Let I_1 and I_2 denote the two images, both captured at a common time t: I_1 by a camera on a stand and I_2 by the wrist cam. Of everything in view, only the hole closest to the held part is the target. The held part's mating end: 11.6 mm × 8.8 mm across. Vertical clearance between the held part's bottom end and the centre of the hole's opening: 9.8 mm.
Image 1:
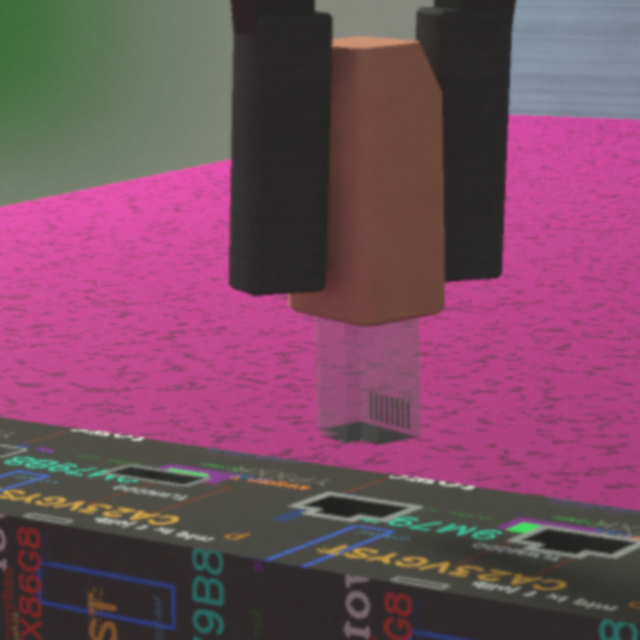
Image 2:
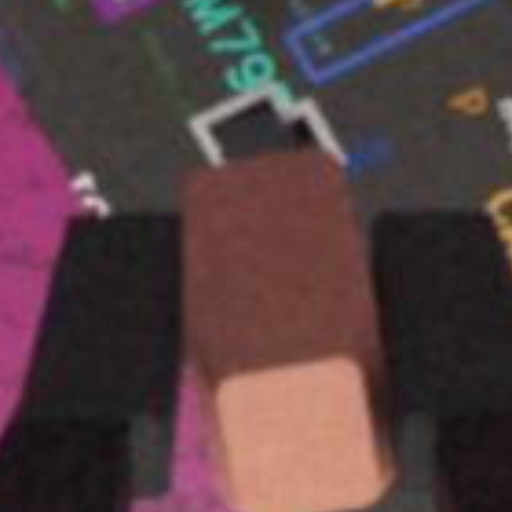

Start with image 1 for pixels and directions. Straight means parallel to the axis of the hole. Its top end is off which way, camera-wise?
Toward the camera.

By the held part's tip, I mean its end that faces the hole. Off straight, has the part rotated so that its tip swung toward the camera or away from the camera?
Away from the camera

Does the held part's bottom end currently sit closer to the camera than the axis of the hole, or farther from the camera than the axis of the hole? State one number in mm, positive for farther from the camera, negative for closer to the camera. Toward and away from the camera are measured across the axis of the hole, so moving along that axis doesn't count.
-2.4

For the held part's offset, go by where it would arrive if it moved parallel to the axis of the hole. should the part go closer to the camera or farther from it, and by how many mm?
farther from the camera, 2.4 mm

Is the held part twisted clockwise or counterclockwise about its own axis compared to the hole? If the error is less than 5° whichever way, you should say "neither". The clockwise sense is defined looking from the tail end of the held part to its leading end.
clockwise

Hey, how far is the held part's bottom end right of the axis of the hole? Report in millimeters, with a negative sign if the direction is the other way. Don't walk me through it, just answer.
1.6

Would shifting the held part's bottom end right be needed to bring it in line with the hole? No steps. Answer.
no

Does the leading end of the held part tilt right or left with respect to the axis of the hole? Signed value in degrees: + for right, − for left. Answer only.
1.3

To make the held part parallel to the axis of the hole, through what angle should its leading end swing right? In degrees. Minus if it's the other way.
-1.3
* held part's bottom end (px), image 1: [369, 432]
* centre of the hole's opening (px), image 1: [355, 506]
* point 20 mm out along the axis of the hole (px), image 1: [356, 346]
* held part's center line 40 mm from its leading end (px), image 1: [362, 104]
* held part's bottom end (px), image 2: [265, 173]
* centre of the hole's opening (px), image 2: [265, 160]
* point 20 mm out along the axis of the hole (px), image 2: [268, 251]
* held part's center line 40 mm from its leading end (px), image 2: [292, 389]
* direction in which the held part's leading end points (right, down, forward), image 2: [-0.04, -0.37, 0.93]
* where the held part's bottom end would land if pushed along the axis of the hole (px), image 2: [263, 132]
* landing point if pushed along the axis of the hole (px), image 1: [368, 511]
